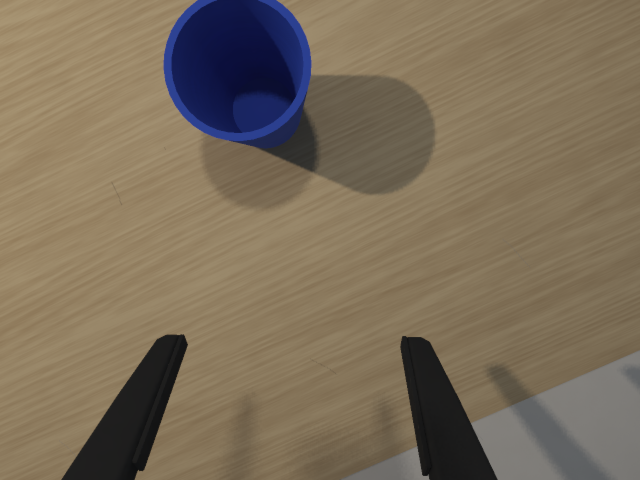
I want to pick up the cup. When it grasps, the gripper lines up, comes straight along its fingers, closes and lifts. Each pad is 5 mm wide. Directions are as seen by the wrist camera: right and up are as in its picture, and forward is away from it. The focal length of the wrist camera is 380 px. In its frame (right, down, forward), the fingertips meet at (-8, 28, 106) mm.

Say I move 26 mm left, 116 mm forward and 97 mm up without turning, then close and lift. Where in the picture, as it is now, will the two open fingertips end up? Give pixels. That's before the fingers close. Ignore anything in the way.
(211, 122) and (313, 121)

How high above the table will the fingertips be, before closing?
16 mm

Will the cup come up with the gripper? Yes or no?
Yes

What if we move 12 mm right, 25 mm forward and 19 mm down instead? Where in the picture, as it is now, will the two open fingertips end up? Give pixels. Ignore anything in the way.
(245, 374) and (420, 376)

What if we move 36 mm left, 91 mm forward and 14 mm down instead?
(177, 320) and (293, 321)

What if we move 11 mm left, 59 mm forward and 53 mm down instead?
(209, 426) and (347, 428)
